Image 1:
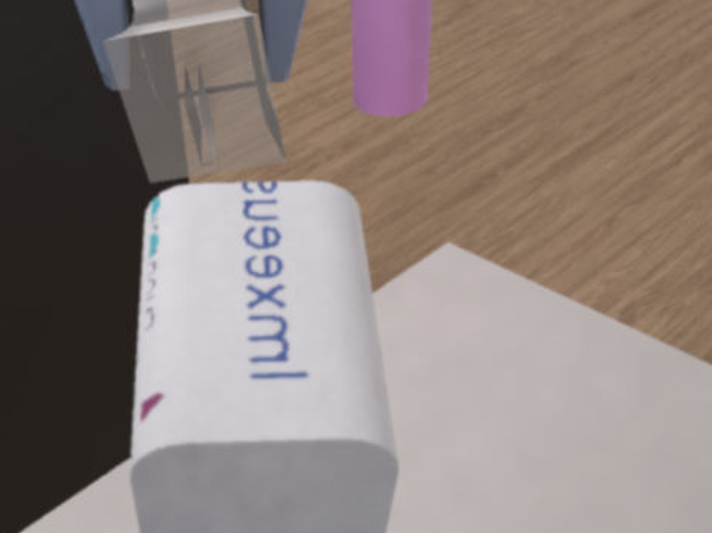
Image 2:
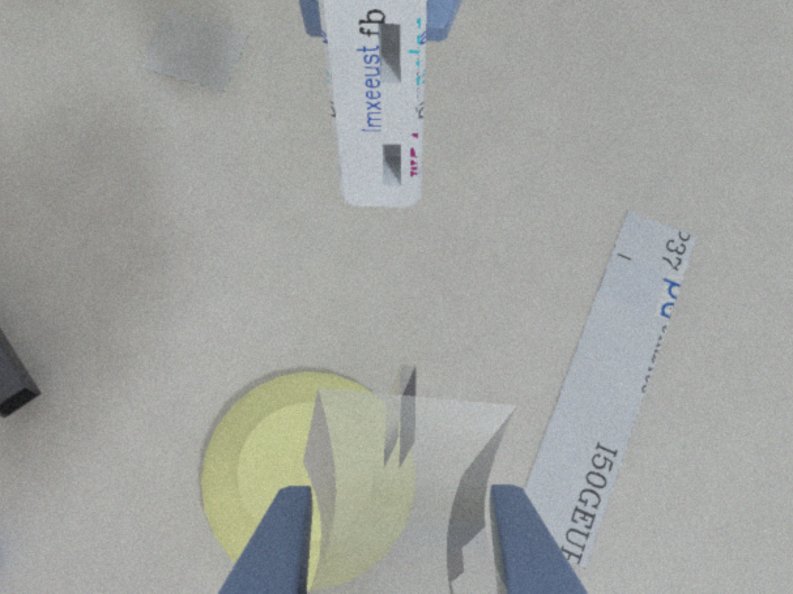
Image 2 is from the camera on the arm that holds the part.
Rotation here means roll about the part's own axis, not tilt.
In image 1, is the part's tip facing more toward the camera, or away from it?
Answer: toward
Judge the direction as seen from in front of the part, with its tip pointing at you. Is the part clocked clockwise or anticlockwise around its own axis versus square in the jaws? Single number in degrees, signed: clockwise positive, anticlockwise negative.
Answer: -10
